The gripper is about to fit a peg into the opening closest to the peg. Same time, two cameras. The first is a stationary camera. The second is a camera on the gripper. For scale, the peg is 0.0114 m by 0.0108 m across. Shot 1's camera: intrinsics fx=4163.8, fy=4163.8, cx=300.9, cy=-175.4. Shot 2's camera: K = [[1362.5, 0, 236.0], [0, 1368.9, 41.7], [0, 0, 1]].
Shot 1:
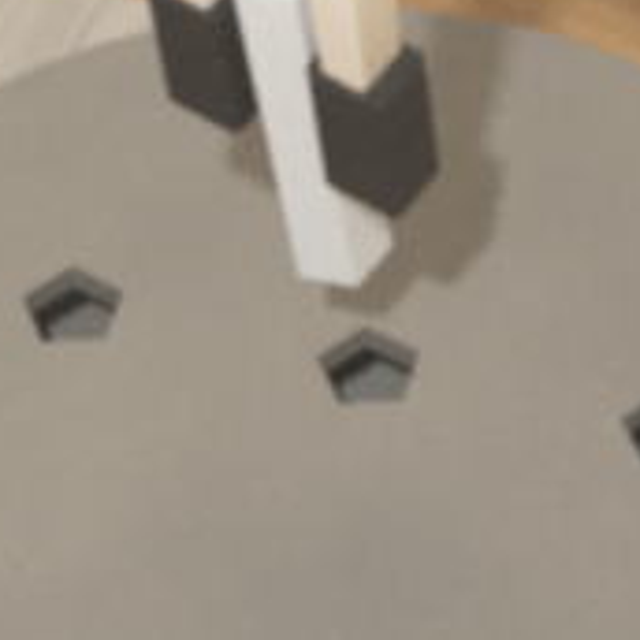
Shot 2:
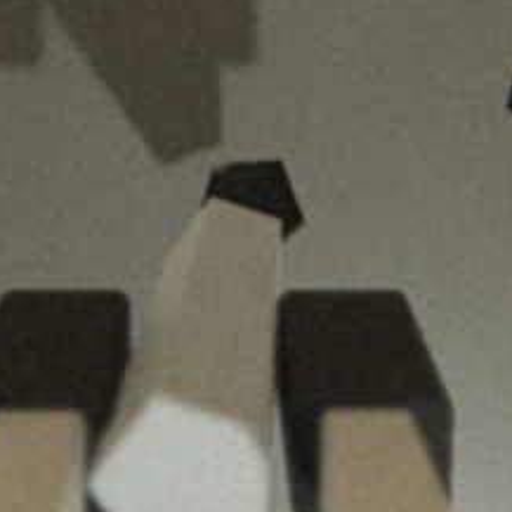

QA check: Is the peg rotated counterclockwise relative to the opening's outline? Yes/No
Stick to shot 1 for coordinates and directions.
No

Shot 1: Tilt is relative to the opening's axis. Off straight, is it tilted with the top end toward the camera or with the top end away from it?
Top toward

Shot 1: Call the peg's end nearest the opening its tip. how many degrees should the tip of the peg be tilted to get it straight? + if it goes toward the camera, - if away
+2°

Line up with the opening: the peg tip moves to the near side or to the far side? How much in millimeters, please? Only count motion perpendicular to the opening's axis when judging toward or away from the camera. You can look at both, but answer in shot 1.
Near side, 1 mm

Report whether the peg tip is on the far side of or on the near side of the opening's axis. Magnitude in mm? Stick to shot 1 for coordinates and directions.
Far side, 1 mm

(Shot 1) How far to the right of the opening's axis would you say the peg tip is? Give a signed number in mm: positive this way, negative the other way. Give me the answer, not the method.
-3

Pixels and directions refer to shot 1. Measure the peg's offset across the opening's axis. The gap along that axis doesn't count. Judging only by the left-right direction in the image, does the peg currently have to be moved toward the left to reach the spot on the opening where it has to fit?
No

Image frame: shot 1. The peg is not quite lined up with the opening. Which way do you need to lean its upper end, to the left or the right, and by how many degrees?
To the right, 7°

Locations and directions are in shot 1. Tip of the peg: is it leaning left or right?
Right.
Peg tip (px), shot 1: (341, 250)
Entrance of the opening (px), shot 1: (369, 367)
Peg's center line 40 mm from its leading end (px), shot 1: (291, 22)
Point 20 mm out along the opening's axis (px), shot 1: (368, 258)
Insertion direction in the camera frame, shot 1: [0.02, 0.72, 0.69]
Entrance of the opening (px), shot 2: (249, 208)
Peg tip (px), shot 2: (230, 255)
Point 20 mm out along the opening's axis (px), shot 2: (259, 239)
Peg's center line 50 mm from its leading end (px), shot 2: (185, 487)
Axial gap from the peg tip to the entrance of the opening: 21 mm
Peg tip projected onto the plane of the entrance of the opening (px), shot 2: (224, 221)
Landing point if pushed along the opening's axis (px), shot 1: (343, 363)

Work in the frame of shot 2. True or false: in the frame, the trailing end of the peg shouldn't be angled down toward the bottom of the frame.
True

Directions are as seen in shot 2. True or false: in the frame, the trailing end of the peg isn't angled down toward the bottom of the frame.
False
